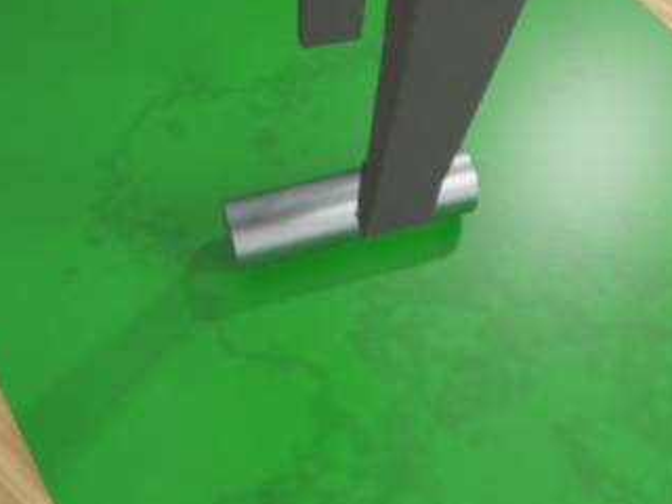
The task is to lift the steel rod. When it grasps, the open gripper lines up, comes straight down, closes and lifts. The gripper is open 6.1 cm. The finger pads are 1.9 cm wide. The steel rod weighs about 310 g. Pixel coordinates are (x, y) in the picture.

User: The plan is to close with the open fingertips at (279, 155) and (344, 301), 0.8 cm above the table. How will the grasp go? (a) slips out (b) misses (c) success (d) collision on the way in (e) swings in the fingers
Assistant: c
